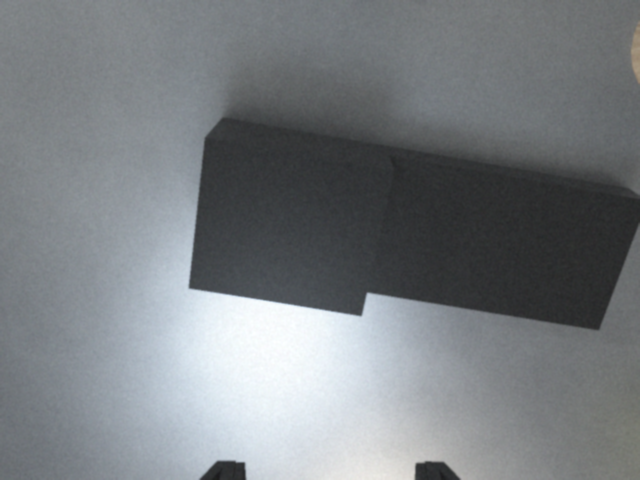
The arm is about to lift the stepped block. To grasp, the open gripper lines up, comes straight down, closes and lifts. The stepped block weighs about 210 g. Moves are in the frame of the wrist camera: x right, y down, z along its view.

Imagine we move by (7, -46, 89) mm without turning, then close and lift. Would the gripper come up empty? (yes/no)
yes
